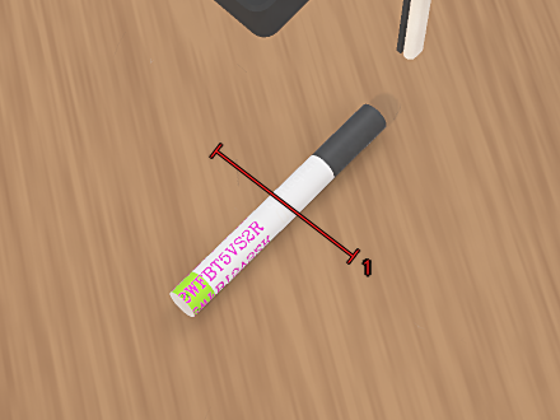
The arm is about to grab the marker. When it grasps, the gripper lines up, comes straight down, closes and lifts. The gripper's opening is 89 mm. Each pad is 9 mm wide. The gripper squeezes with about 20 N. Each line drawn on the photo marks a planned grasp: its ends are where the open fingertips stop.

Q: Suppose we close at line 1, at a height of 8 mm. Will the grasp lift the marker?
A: Yes.
